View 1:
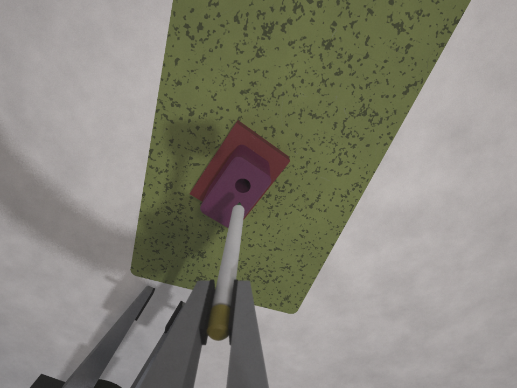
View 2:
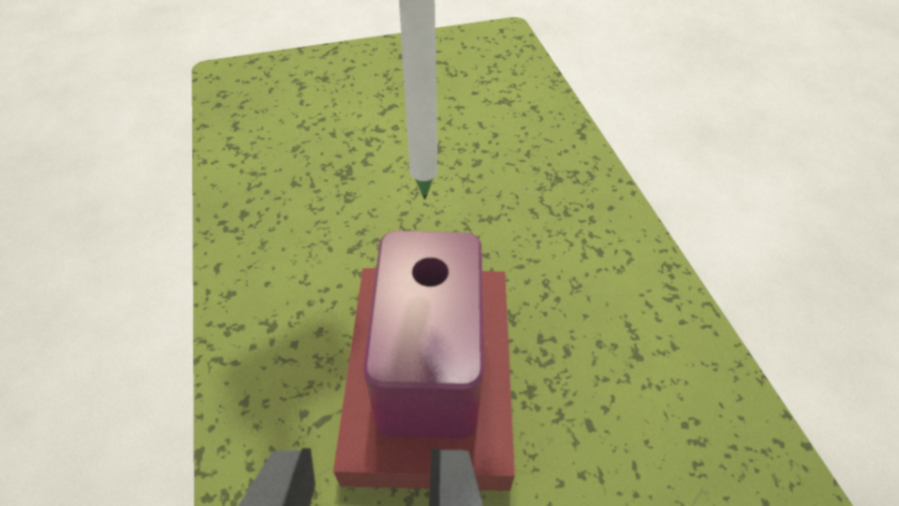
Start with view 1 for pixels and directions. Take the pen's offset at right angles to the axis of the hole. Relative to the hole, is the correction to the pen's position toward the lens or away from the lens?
Away from the lens
